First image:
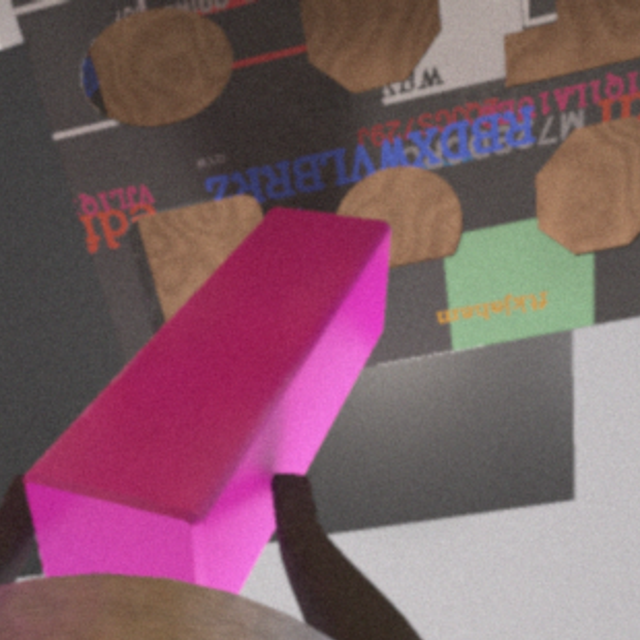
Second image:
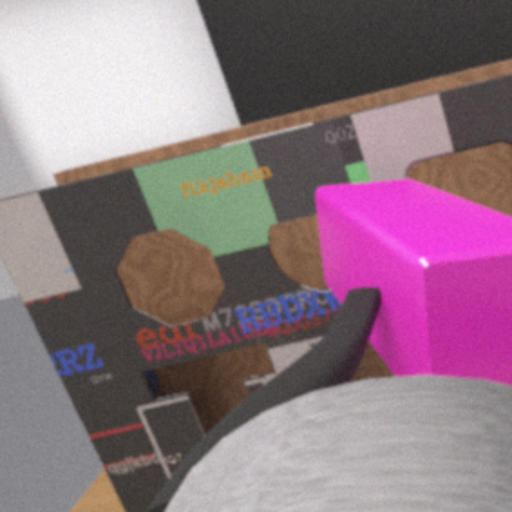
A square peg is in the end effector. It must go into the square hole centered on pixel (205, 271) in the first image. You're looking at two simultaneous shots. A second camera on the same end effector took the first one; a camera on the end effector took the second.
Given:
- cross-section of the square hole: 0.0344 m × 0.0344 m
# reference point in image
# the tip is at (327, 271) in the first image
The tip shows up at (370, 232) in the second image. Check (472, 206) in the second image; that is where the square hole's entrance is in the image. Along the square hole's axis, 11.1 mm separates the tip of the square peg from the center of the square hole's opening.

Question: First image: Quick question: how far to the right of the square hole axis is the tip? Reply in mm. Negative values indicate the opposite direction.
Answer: 31
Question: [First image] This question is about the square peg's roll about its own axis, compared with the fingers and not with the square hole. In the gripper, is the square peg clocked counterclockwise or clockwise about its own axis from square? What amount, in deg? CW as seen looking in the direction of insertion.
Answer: 3 degrees counterclockwise
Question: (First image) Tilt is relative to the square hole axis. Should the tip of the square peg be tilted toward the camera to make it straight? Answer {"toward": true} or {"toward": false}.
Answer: {"toward": false}
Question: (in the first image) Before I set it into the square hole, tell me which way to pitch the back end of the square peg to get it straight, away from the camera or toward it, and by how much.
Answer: Toward the camera by 5°
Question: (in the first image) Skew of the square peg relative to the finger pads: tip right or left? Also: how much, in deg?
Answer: 23 degrees right
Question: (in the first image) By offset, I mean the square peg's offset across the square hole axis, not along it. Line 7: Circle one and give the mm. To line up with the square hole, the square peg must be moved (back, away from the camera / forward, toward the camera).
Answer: Back, away from the camera, 4 mm
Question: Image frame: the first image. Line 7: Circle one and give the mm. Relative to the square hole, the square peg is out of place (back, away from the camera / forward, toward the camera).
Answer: Forward, toward the camera, 4 mm
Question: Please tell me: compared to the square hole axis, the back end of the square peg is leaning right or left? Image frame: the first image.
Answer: left
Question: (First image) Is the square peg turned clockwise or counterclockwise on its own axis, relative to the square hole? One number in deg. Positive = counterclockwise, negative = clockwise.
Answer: -12
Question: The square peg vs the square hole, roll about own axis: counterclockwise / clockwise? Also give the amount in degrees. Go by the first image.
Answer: 12 degrees clockwise
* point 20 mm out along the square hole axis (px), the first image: (201, 301)
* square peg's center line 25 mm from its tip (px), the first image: (294, 317)
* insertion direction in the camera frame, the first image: [0.05, -0.56, 0.83]
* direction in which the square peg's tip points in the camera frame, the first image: [0.39, -0.59, 0.71]
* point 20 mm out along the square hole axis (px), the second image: (471, 222)
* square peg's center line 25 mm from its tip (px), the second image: (389, 246)
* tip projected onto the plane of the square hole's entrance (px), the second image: (375, 222)
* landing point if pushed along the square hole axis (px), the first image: (325, 255)
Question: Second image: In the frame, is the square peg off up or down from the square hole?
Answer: down
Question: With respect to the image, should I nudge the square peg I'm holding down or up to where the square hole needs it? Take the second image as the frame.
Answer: up
